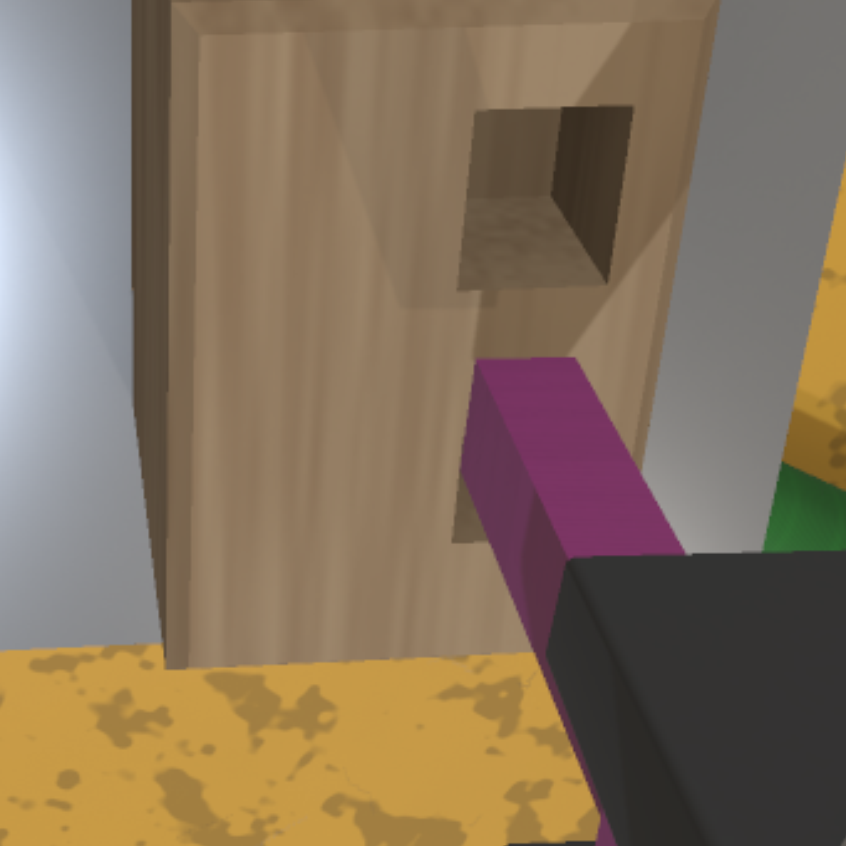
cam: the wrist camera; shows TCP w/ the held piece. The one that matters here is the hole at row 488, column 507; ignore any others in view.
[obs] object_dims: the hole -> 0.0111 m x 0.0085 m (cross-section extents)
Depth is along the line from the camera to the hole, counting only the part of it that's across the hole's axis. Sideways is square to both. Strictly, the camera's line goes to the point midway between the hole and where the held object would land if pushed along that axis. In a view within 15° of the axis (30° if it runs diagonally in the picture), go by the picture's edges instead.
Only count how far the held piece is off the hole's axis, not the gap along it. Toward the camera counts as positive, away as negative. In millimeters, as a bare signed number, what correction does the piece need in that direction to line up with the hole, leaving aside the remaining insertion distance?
-12.9
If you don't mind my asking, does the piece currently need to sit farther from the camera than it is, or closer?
farther
